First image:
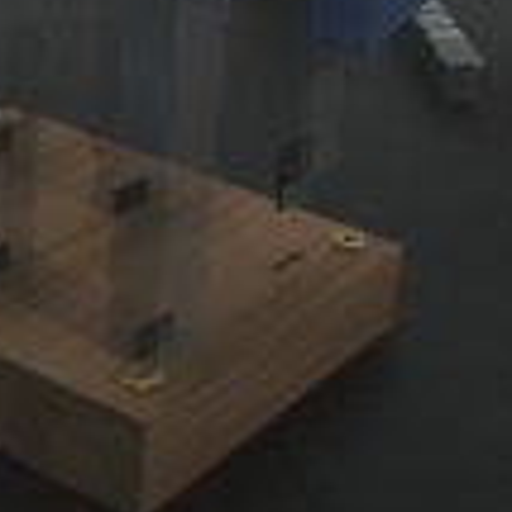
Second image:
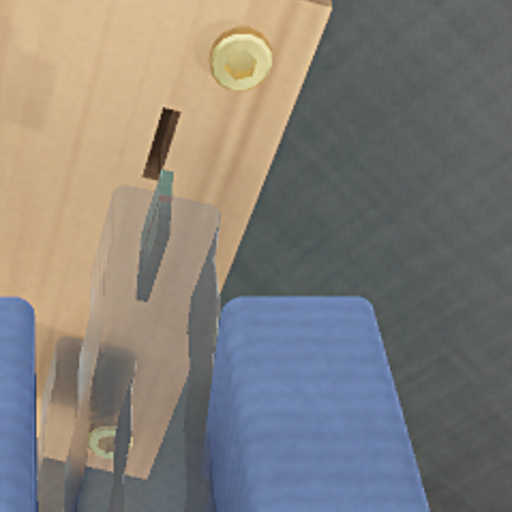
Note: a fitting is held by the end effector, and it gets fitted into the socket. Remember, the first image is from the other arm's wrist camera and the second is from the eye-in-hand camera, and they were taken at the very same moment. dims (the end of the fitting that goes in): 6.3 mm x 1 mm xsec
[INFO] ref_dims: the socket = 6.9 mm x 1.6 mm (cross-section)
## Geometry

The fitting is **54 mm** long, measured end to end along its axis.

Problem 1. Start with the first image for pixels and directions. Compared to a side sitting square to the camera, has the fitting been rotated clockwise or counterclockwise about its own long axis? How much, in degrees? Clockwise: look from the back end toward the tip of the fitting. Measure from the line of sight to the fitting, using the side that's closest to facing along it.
Hard to tell from this view: probably between 69 deg clockwise and 22 deg clockwise. A closer look or another angle would help.
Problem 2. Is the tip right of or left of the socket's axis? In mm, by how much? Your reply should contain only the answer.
0 mm
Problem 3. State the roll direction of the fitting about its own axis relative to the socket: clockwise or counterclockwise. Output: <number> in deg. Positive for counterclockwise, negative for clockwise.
0
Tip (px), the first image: [291, 204]
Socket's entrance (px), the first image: [286, 262]
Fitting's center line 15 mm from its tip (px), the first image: [301, 98]
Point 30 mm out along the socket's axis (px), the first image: [305, 51]
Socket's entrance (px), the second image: [161, 145]
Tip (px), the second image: [157, 201]
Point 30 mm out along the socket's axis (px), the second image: [143, 381]
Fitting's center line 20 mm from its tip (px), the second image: [145, 366]
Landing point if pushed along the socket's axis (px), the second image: [161, 145]
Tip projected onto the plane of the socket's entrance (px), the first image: [286, 262]
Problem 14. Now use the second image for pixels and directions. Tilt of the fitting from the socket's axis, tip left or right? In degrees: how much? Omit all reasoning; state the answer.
0 deg
